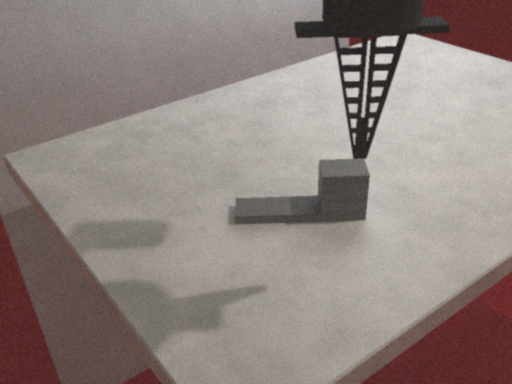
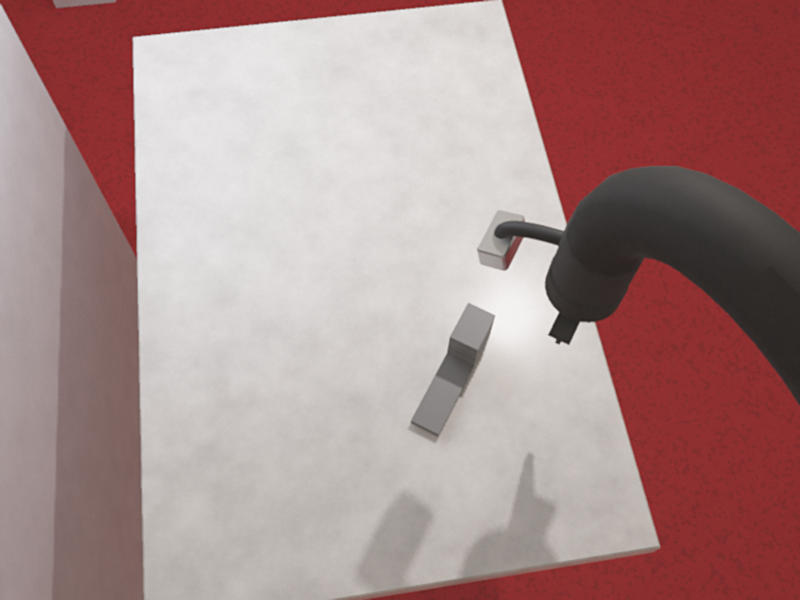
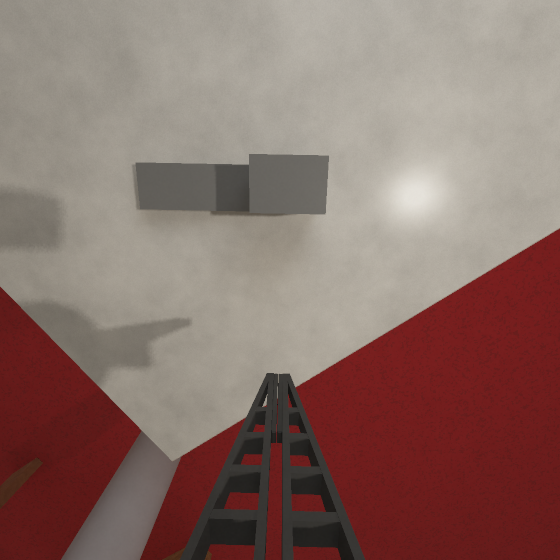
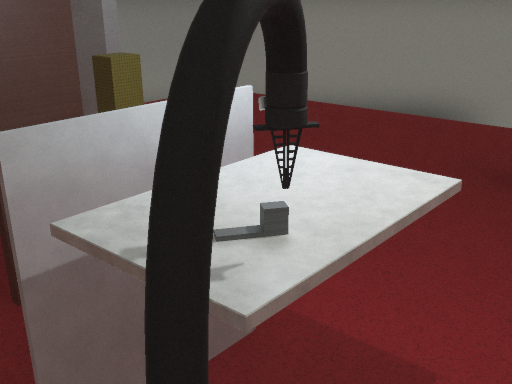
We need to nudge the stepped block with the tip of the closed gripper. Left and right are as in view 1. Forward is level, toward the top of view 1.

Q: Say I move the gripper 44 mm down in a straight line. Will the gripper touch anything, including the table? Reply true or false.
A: false
